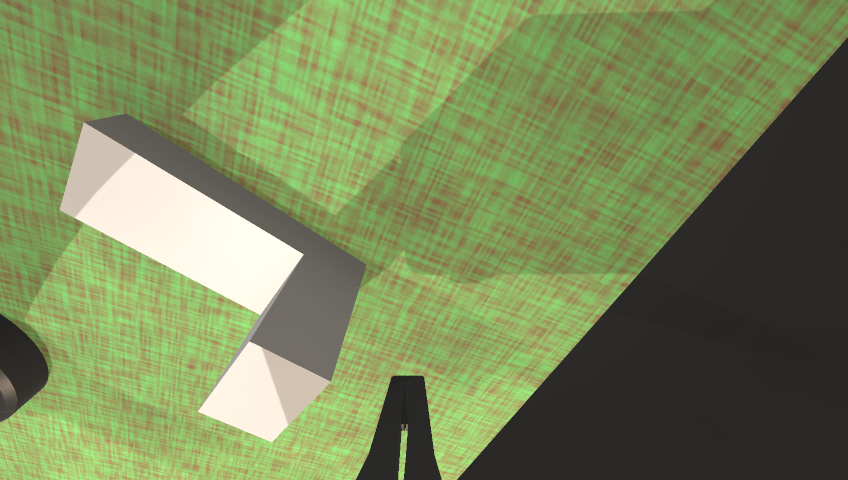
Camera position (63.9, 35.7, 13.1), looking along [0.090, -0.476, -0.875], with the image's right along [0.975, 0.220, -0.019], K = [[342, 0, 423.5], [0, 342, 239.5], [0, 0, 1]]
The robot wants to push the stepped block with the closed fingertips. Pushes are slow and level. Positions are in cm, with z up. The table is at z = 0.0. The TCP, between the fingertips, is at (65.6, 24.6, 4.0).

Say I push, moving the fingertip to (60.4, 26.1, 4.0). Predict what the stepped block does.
It slides along with almost no turn.

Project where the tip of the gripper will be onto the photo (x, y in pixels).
(274, 327)

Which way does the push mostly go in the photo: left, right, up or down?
left

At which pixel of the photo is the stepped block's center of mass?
(250, 276)
